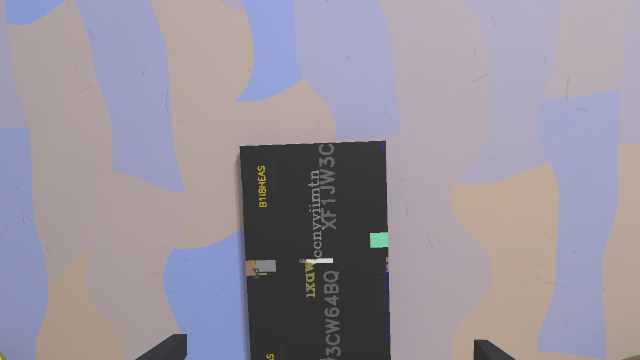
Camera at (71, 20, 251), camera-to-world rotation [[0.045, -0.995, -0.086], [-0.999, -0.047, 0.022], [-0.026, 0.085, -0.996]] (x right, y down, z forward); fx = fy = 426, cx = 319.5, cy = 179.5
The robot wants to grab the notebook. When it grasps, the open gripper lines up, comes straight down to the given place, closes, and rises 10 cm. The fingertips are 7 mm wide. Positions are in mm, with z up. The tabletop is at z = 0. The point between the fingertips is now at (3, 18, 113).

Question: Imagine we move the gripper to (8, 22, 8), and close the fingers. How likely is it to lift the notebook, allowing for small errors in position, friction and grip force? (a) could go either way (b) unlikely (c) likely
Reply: a
